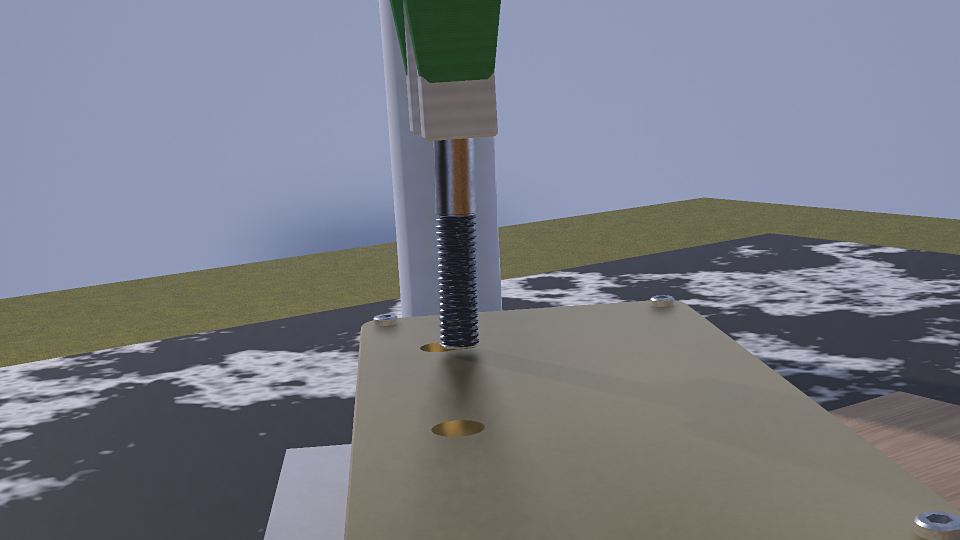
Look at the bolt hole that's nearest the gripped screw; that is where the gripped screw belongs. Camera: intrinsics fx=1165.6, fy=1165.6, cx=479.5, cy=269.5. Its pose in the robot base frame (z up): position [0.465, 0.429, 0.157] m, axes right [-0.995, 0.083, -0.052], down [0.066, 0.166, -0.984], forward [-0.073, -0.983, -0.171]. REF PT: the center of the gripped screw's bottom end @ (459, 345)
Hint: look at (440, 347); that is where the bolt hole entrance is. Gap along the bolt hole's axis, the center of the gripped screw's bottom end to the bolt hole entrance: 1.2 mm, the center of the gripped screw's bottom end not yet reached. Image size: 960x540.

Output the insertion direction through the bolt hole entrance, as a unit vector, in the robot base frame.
[0.00, 0.00, -1.00]

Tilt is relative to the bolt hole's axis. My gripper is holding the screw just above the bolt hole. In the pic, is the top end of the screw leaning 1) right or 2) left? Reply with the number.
1

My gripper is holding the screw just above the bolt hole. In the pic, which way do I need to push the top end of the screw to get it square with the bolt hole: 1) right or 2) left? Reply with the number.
2

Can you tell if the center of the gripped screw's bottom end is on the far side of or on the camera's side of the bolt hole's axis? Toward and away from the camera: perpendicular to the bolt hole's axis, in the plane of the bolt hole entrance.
camera's side

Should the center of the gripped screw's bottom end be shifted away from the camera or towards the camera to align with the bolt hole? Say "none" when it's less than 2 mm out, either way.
away

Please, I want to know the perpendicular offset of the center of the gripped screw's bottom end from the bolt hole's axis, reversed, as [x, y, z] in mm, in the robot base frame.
[3.5, -4.7, 0.0]

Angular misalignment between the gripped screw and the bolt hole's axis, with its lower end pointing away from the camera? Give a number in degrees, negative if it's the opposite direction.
-1.8

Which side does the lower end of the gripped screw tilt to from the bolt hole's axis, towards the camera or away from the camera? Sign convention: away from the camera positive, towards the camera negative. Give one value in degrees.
-1.8

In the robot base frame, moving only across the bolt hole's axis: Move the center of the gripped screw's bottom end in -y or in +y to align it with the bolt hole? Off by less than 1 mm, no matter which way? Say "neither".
-y

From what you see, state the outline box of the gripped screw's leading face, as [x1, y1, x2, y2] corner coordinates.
[440, 341, 479, 349]

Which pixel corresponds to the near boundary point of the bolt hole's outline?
(440, 351)

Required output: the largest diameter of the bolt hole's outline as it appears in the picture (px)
41 px

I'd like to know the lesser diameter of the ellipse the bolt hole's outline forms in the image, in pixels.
10 px

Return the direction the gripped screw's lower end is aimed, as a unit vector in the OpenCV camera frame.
[0.02, 0.99, 0.14]

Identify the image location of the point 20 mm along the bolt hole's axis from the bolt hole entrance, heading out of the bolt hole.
(434, 248)

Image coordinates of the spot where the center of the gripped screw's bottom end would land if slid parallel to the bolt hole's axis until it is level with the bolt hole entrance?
(459, 351)

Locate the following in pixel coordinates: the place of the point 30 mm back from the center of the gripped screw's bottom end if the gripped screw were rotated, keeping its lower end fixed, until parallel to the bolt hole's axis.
(450, 192)
